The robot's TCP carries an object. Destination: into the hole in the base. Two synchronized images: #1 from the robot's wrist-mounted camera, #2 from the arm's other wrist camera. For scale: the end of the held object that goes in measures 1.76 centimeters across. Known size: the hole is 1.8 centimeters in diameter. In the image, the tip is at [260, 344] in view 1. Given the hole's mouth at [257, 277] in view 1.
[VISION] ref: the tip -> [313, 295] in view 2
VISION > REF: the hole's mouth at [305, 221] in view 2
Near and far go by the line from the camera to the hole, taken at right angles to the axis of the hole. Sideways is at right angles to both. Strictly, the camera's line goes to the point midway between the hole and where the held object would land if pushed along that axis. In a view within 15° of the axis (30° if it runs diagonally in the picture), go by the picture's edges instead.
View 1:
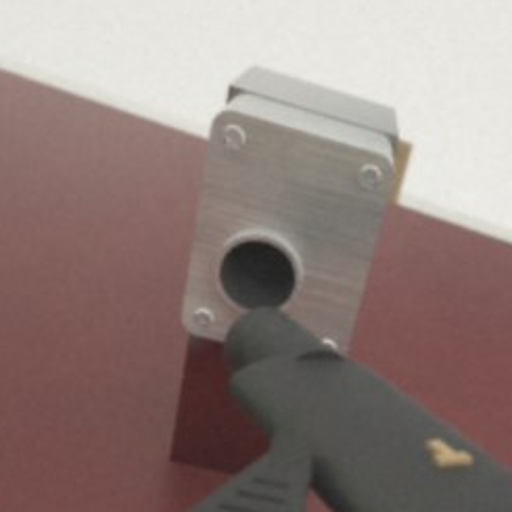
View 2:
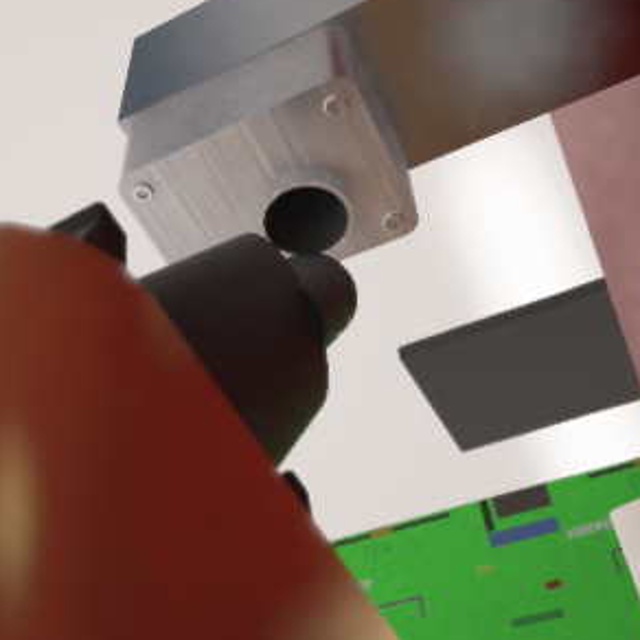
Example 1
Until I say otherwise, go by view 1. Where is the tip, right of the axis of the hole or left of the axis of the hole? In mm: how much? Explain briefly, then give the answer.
Tip at [260, 344], hole at [257, 277]
Gap along the axis ≈ 32.7 mm
Pushed straight in, it lands at [276, 291]
Its miss has a component of 21.9 px right
Scale that way ≈ 4.15 px/mm
Offset = 21.9 / 4.15 = 5.3 mm
Final answer: 5.3 mm right

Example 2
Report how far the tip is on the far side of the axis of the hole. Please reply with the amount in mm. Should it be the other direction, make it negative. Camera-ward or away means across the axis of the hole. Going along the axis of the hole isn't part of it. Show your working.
View 1: tip at [260, 344], hole at [257, 277]
View 2: tip at [313, 295], hole at [305, 221]
Let g be the gap along the axis, d the offset away from view 1's camera, and s the offset to the right in view 1
s ≈ 5.3 mm
In view 1 it looks 13.1 mm out along the axis: 0.35 g + 0.93 d - 0.03 s = 13.1
In view 2 it looks 14.2 mm out along the axis: 0.57 g - 0.21 d - 0.79 s = 14.2
Solving: g = 32.9 mm, d = 1.9 mm
Final answer: 1.9

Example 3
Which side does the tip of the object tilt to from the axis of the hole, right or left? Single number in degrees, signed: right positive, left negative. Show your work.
Tip at [260, 344]
50 mm back along its center line: [383, 452]
If it were straight, that would be at [222, 470]
The difference has a component of 148.2 px right
At about 6.01 px/mm, that's 148.2 / 6.01 = 24.7 mm
Its tail end leans asin(24.7 / 50) = 30° that way, so its tip points left
Final answer: -30
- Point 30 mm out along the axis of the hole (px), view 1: [240, 324]
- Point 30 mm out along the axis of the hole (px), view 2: [312, 309]
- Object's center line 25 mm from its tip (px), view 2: [273, 328]
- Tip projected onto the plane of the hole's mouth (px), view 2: [305, 200]

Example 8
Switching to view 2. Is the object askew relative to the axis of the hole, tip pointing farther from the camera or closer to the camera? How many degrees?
27° farther
